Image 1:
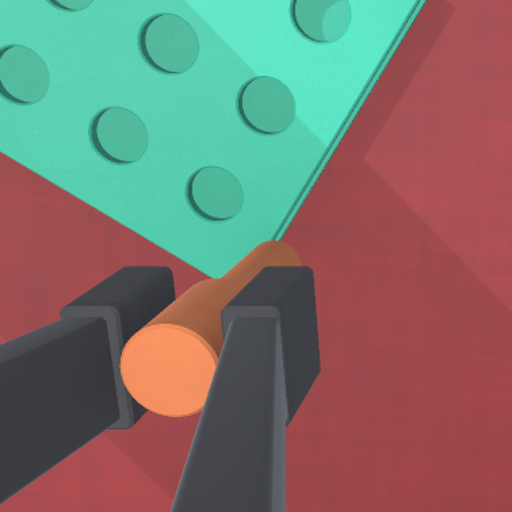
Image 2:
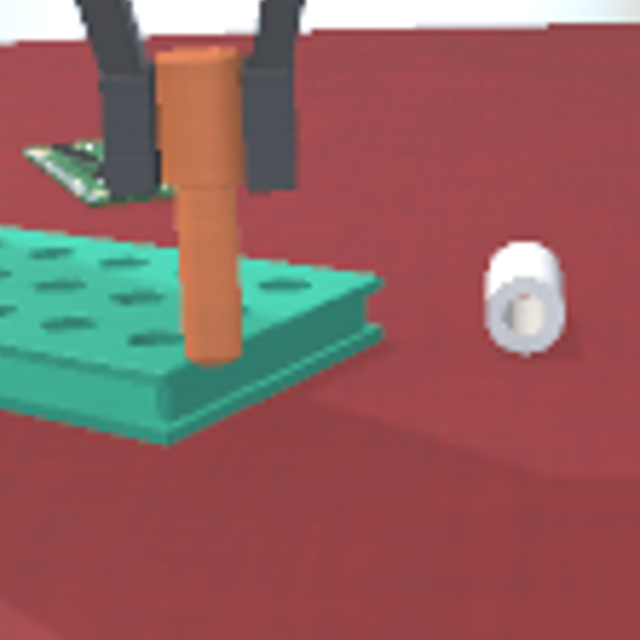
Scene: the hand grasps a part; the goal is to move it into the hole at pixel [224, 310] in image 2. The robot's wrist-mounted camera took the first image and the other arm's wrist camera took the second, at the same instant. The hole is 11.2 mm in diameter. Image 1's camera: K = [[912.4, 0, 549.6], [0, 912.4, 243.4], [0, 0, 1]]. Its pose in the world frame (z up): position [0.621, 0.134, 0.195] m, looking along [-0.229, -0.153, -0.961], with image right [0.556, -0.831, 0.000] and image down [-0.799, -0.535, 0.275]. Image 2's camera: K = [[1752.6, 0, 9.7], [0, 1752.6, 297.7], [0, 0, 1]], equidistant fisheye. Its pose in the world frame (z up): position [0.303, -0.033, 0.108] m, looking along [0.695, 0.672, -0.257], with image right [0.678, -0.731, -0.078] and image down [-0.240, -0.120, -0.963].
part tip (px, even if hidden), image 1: [277, 263]
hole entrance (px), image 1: [265, 106]
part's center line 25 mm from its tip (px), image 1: [236, 304]
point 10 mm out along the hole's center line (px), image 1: [249, 113]
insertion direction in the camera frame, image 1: [0.00, -0.28, 0.96]
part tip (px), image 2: [214, 358]
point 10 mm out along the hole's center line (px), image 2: [221, 261]
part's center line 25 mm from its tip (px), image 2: [207, 223]
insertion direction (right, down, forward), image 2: [0.08, 0.96, 0.26]
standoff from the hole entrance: 0 mm
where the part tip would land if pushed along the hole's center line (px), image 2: [214, 359]
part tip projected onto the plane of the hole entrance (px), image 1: [277, 263]
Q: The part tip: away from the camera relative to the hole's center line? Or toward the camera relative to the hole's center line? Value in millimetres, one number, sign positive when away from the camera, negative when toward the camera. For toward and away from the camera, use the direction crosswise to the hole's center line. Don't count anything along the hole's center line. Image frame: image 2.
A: -32
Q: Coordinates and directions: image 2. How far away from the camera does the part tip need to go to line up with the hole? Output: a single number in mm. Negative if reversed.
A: +32
